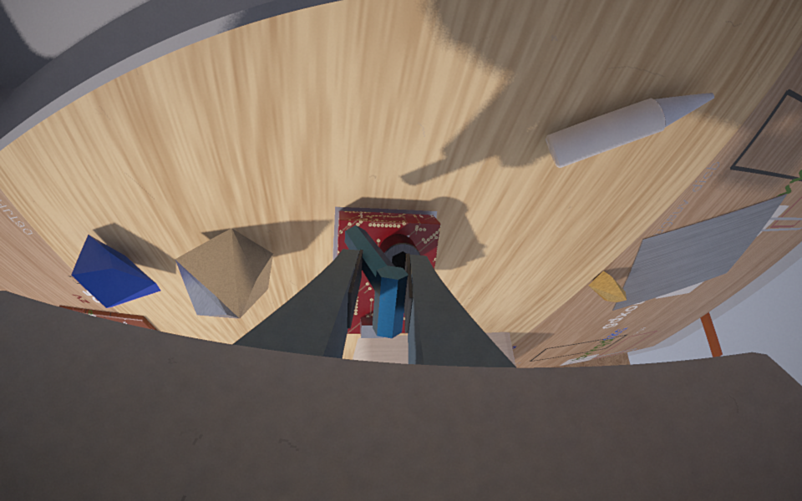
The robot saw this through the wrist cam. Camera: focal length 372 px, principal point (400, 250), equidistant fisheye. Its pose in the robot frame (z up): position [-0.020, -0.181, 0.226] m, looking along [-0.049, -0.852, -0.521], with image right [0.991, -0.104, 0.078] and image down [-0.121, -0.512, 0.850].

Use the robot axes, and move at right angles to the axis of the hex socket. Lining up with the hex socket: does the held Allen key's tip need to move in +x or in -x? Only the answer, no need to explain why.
+x
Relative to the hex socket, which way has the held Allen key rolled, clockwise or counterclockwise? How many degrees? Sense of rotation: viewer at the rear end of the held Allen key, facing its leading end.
0°
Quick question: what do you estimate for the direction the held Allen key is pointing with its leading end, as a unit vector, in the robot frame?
[-0.34, -0.50, -0.79]
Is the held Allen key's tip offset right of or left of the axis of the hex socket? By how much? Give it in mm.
14 mm left
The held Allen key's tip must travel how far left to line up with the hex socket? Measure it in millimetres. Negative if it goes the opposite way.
-14
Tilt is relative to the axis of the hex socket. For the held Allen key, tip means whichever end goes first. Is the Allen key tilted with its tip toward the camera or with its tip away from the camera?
It's tilted 5° with its tip toward the camera.
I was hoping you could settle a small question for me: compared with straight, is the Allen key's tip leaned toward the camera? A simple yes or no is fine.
Yes
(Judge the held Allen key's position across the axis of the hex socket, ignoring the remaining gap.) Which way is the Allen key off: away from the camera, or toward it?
toward
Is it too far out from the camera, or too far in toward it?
Too far in toward the camera, 19 mm.
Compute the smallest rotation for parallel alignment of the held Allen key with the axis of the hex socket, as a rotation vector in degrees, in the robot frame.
[-3, -8, 7]
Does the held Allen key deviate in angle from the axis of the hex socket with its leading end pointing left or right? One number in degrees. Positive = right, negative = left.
-10
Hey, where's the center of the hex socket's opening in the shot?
(401, 262)
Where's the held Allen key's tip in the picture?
(354, 235)
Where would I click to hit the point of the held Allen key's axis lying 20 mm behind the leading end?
(370, 257)
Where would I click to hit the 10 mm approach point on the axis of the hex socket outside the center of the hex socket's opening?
(406, 272)
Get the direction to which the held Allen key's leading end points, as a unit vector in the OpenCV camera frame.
[-0.35, -0.38, 0.86]
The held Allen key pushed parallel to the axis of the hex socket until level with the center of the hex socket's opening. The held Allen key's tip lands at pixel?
(353, 230)
